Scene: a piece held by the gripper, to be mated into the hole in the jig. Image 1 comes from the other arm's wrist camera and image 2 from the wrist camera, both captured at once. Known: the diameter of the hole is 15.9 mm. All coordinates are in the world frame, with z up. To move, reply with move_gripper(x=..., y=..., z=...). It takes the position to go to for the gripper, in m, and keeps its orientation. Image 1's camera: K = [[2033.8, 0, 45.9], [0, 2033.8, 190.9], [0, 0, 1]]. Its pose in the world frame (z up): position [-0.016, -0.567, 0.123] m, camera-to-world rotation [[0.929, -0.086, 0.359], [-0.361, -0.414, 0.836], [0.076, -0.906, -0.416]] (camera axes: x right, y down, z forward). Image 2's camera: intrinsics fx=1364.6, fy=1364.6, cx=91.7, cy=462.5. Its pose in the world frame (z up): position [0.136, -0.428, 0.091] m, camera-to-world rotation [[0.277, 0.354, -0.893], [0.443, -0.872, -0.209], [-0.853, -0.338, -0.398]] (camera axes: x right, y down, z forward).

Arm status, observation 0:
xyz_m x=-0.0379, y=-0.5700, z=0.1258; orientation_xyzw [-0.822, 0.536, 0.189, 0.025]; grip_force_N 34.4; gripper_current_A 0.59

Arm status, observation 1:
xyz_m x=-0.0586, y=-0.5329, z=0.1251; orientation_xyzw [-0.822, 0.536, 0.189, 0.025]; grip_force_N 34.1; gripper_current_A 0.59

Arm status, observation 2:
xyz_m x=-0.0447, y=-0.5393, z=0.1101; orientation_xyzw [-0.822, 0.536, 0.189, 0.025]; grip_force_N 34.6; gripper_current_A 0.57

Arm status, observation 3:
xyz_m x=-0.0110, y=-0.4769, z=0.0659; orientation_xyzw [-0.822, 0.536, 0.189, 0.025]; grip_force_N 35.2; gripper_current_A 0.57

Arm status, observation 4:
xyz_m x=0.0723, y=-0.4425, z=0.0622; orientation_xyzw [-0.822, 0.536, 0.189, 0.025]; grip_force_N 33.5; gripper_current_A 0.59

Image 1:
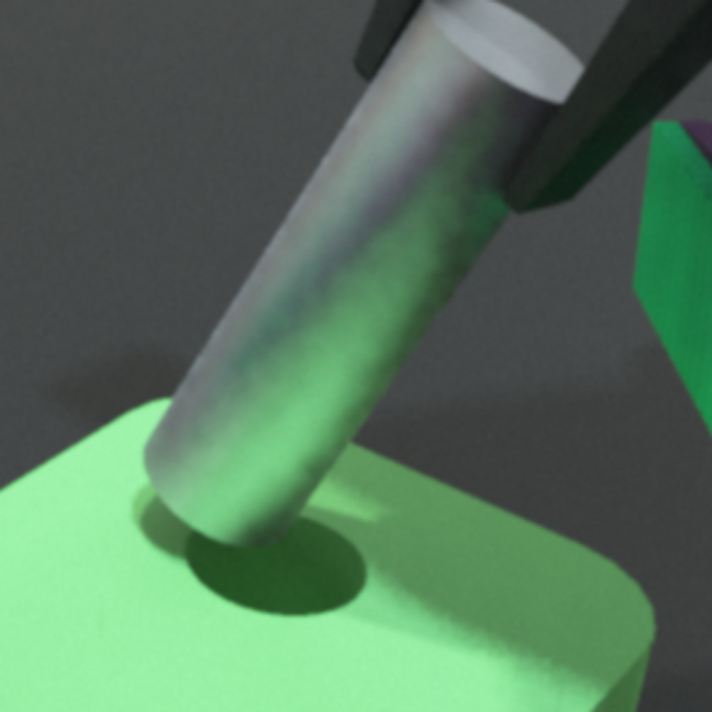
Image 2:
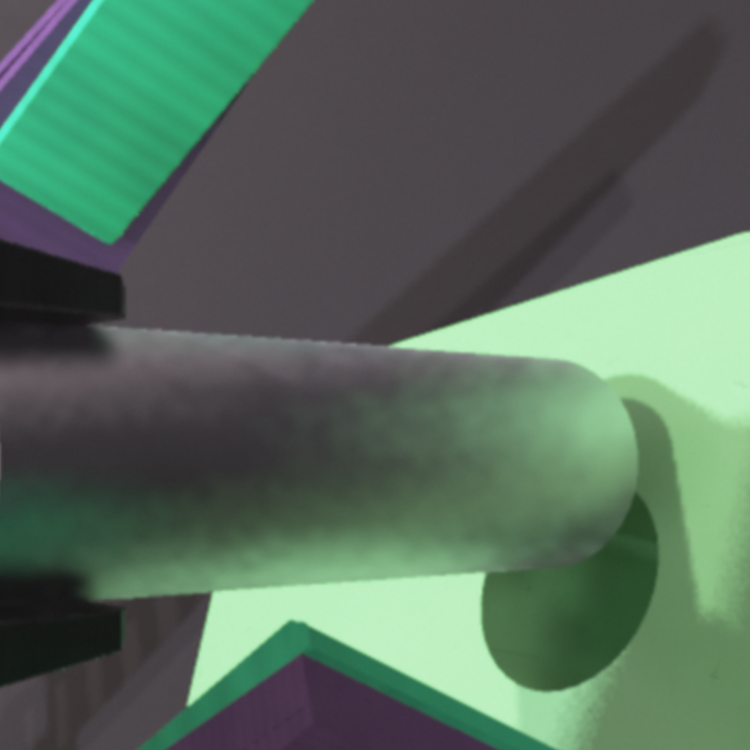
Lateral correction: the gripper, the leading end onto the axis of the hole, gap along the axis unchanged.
move_gripper(x=0.0754, y=-0.4491, z=0.0622)
